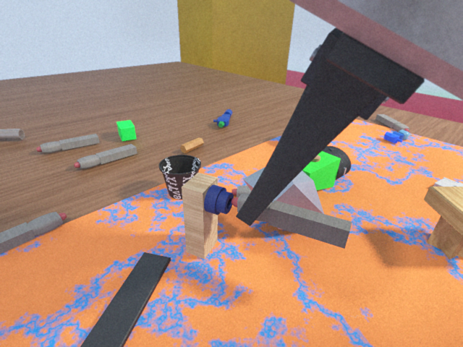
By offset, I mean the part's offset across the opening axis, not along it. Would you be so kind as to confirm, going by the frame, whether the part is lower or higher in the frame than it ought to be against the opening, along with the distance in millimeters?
Higher, 2.2 mm
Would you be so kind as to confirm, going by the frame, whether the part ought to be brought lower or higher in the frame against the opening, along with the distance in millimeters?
Lower, 2.2 mm
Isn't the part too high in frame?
Yes
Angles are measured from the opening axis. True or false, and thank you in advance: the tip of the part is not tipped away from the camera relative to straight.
False
